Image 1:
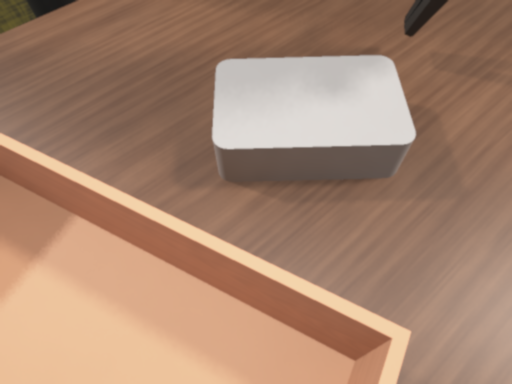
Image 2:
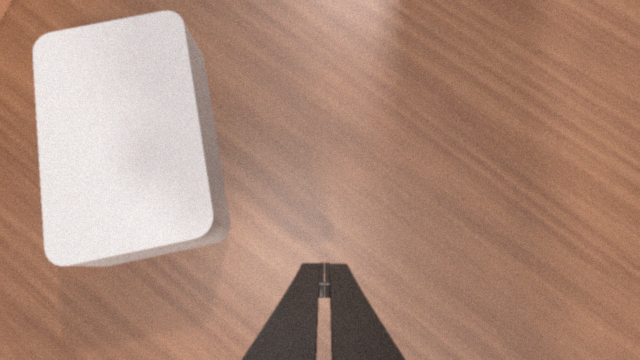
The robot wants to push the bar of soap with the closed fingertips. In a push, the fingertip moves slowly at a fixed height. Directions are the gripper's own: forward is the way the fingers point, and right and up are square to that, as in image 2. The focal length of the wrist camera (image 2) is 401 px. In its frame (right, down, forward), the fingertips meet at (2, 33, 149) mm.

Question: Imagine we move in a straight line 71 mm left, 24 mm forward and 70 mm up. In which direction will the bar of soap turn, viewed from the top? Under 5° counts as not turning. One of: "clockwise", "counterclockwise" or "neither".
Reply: counterclockwise
